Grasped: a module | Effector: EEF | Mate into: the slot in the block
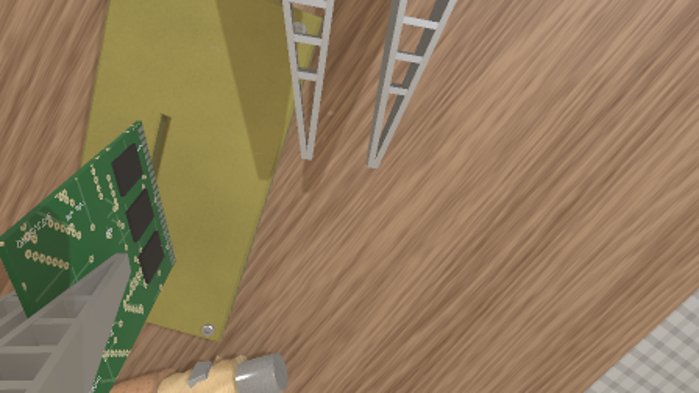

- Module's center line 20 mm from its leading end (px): [134, 228]
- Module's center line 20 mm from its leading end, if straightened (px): [128, 221]

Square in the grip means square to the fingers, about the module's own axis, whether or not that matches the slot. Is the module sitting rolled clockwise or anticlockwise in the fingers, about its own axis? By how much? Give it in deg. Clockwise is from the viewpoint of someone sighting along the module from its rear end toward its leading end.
1.3° anticlockwise

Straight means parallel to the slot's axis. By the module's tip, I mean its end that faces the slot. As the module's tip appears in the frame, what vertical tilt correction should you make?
Tip tilted down

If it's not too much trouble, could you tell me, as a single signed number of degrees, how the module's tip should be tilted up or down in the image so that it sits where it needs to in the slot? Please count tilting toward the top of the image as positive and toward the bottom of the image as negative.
-6.1°
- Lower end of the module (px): [157, 195]

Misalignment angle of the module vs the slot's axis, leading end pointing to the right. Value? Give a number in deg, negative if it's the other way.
-3.3
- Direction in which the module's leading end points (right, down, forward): [-0.09, -0.44, 0.89]

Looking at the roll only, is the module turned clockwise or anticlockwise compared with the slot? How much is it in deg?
21.7° anticlockwise

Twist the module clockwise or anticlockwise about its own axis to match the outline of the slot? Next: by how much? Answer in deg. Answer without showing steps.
21.7° clockwise
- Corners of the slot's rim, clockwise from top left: [160, 115], [169, 118], [139, 250], [131, 248]
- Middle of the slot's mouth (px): [149, 186]
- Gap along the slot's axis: 10.6 mm

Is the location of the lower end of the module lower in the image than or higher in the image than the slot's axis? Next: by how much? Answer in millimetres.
0.6 mm higher
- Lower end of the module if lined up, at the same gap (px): [135, 197]
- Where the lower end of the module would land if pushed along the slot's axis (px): [170, 184]
